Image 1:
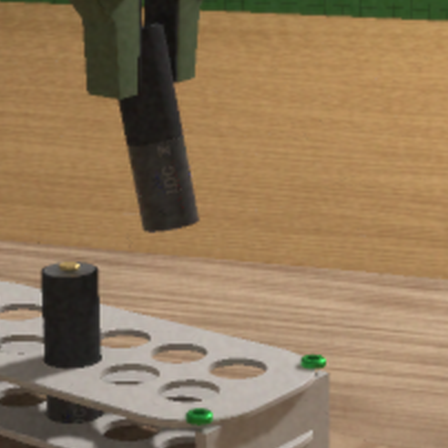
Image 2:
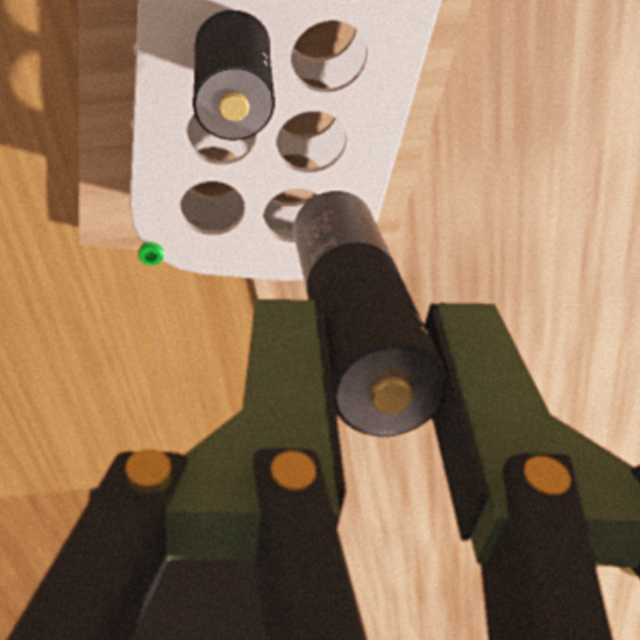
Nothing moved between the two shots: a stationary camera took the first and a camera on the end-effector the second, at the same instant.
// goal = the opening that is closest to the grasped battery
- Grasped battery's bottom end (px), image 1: (171, 226)
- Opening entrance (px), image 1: (178, 353)
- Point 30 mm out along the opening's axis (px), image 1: (176, 239)
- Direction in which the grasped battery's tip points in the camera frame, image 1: [0.18, 0.97, 0.14]
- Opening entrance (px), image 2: (311, 142)
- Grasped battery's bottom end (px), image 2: (332, 227)
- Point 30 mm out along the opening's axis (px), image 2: (325, 226)
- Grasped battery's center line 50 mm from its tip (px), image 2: (390, 392)
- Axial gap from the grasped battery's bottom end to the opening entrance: 32.8 mm
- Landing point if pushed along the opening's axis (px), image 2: (316, 134)
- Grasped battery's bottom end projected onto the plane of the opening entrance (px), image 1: (174, 350)

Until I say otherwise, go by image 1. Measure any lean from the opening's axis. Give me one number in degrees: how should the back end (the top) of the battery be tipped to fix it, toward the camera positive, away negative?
+8°

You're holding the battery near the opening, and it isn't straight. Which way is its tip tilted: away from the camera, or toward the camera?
toward

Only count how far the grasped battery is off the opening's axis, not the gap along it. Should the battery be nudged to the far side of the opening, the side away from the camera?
No

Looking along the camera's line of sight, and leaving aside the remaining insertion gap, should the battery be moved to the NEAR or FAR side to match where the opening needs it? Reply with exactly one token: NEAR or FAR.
NEAR

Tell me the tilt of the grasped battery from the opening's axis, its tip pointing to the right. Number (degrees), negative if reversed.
9
